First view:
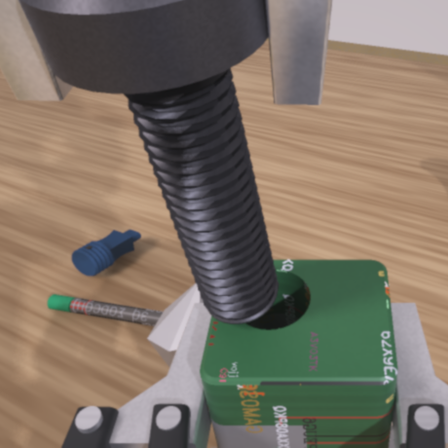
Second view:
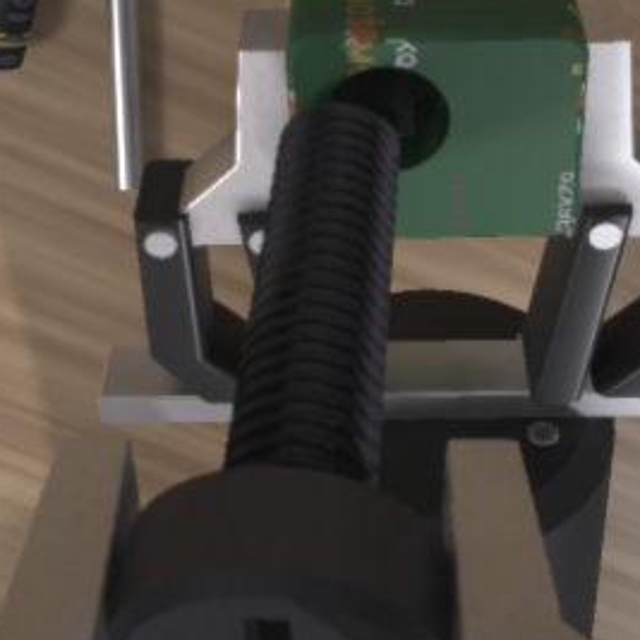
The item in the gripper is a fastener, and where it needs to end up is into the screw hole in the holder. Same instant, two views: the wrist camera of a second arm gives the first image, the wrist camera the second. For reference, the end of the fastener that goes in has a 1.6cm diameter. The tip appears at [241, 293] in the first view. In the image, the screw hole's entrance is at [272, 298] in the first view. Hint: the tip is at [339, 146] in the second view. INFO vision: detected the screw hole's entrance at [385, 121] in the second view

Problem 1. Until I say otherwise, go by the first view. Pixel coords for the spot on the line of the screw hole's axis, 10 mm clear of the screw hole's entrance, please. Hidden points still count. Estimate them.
[269, 265]
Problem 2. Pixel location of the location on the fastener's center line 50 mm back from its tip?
[183, 95]
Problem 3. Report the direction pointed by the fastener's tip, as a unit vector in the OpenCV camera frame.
[0.07, 0.75, 0.66]
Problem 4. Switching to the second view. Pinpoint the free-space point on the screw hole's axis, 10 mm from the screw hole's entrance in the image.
[387, 166]
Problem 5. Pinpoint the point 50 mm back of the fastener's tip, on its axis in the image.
[300, 472]
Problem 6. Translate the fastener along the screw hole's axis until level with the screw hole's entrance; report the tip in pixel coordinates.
[339, 132]
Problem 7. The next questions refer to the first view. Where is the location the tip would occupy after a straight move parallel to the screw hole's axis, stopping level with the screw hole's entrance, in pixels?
[243, 304]
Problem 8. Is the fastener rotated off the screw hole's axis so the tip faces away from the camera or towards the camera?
Away
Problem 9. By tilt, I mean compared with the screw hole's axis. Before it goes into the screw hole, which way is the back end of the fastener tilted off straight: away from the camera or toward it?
The back end is tilted 4.7° toward the camera.
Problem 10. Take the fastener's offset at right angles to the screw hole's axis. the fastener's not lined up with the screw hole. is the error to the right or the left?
to the left
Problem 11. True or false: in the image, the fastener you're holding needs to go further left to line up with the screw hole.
False
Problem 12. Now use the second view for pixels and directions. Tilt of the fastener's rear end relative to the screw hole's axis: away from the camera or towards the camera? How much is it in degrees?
Away, 5.7°
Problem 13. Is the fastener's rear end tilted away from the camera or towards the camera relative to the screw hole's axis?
Away
